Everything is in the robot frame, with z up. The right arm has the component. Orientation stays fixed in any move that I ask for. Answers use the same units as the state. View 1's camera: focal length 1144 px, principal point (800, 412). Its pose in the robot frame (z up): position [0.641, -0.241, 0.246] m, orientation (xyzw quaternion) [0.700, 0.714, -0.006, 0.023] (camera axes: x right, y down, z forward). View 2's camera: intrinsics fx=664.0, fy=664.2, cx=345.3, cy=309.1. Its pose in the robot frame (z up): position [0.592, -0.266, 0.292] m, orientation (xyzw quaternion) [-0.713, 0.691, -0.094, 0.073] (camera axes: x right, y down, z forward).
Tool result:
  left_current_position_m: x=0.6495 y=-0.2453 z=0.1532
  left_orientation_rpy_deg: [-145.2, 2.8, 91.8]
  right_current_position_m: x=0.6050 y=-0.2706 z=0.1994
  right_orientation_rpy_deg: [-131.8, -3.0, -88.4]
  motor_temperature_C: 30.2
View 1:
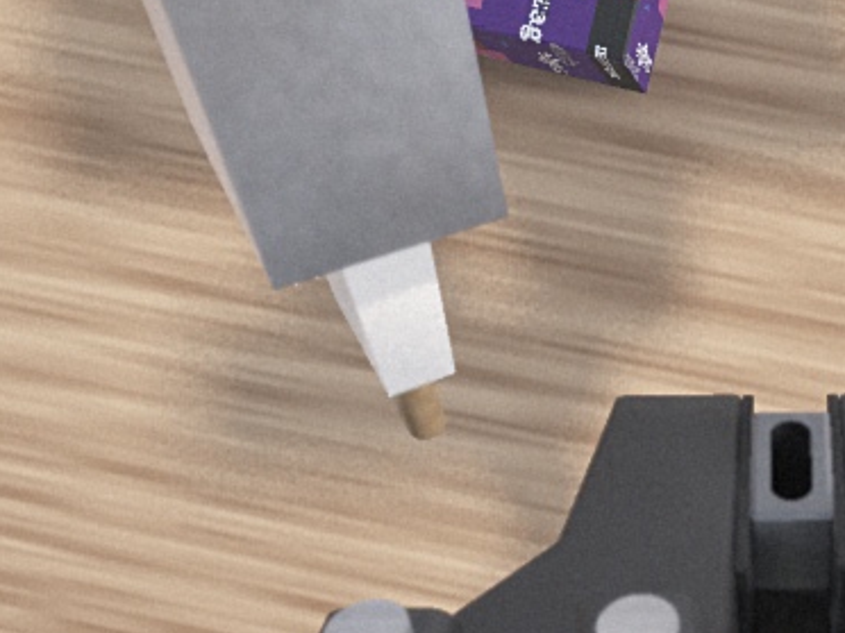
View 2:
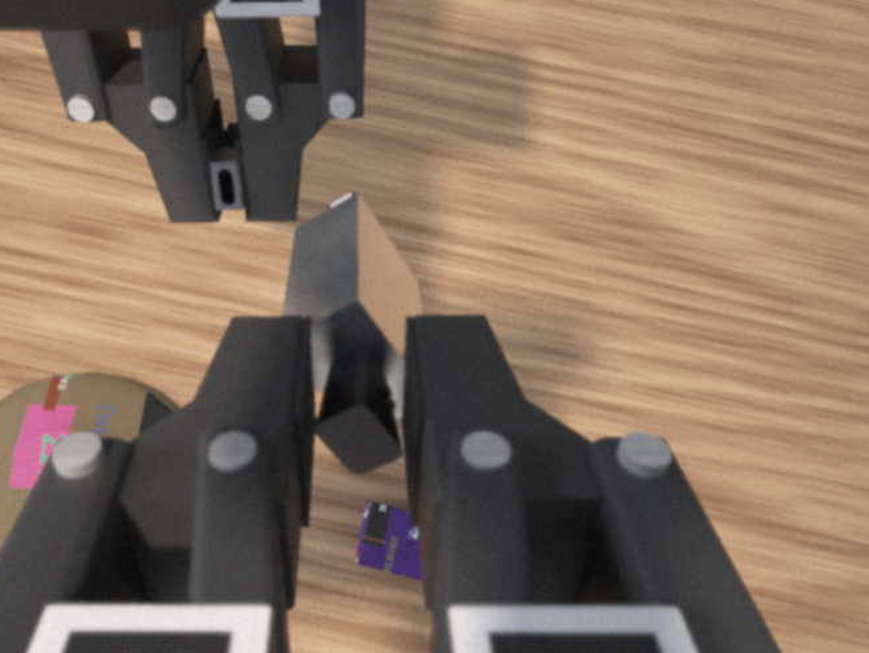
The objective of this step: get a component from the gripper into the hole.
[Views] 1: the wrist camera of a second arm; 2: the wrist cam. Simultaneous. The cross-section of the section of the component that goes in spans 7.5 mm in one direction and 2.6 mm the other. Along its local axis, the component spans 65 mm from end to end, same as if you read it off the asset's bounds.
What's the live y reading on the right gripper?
-0.2706
